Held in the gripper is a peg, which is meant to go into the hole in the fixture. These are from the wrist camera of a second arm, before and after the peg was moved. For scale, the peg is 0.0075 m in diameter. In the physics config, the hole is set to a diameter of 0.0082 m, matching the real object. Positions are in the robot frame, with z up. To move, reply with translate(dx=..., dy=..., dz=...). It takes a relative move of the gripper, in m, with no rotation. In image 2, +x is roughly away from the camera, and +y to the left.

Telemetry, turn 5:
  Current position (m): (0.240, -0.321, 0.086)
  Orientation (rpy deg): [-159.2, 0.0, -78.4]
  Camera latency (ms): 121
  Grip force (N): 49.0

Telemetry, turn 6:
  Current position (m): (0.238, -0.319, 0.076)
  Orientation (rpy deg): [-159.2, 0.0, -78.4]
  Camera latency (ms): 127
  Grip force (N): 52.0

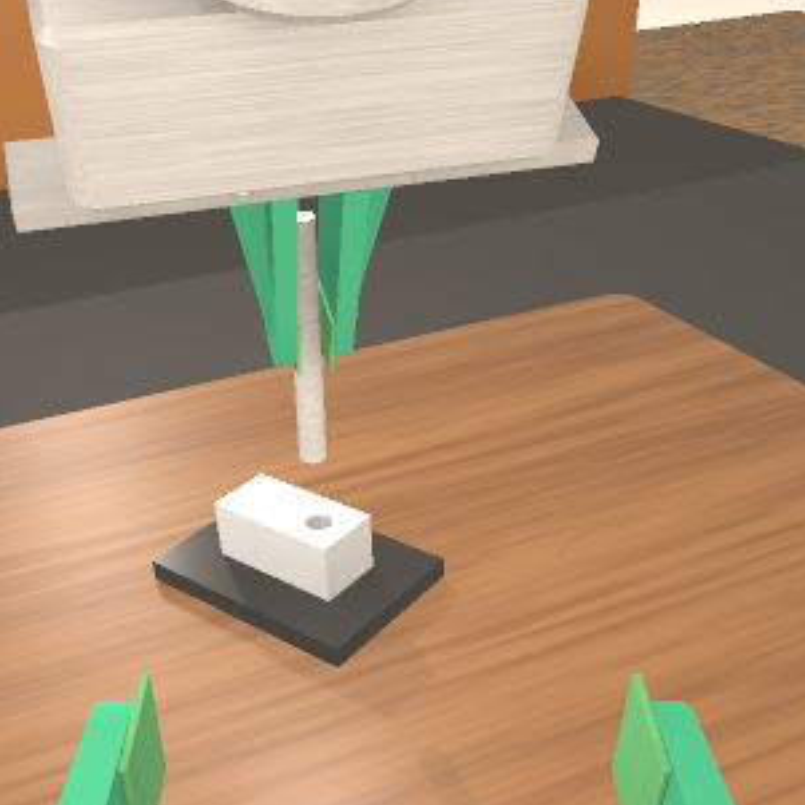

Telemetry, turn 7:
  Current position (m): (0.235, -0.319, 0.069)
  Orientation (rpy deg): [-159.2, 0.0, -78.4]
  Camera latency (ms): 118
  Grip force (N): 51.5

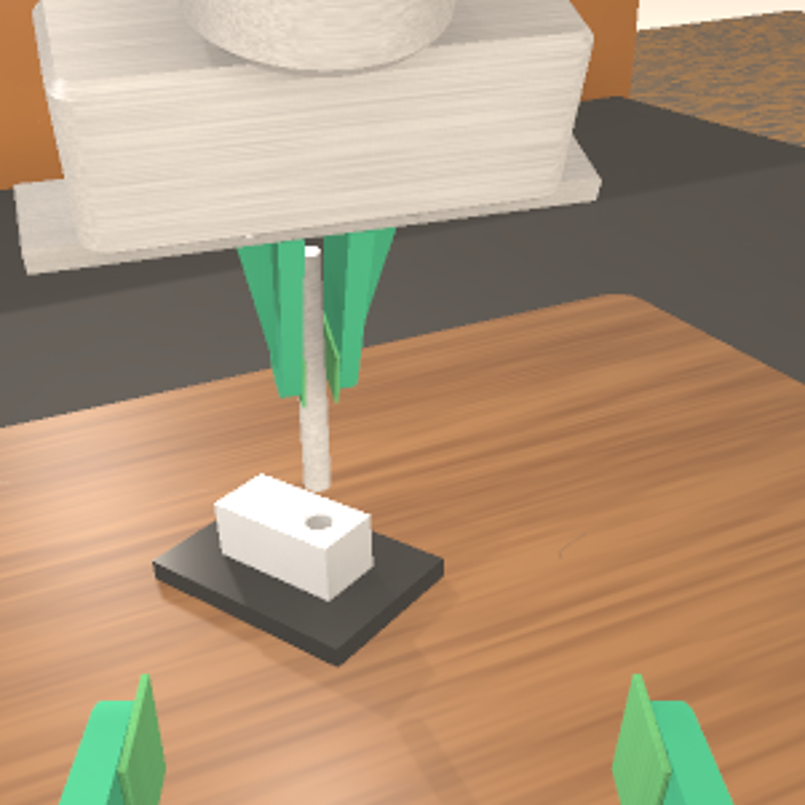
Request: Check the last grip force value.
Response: 51.5 N
